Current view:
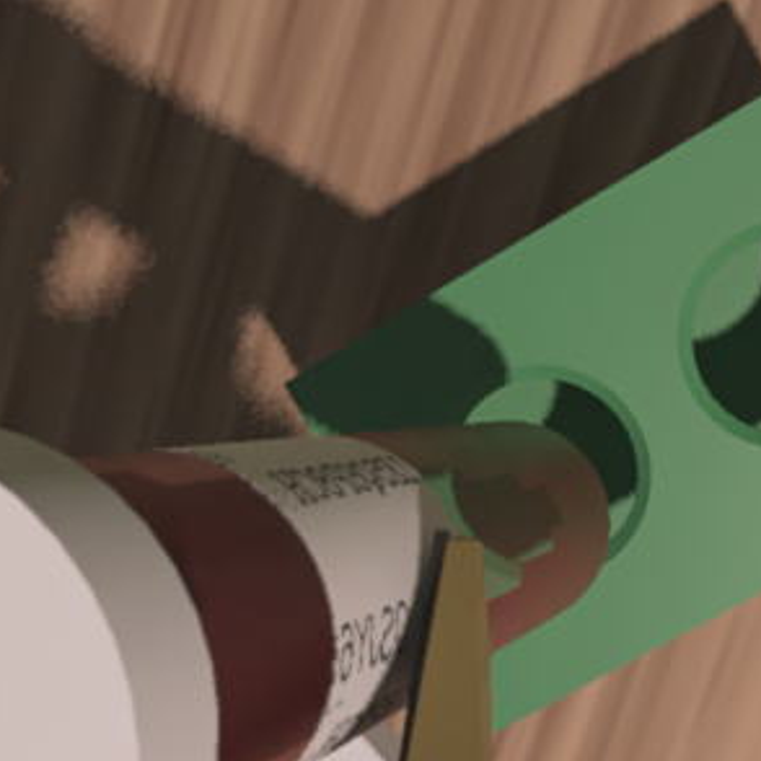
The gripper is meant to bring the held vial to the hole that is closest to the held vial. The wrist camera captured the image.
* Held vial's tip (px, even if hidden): (512, 523)
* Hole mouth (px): (541, 475)
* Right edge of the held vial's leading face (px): (602, 525)
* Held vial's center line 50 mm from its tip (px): (353, 575)
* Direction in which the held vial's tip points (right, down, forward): [0.26, -0.14, 0.96]
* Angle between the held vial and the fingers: 43.7°
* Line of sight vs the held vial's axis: 16.3°
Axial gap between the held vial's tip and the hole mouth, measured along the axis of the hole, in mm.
Unclear when looking along the axis: roughly 33 to 56 mm. A look from the side would help.
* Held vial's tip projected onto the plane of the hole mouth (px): (554, 477)
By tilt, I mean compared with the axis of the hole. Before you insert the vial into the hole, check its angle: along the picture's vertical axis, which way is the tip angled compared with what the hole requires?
Down
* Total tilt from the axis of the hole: 8.4°
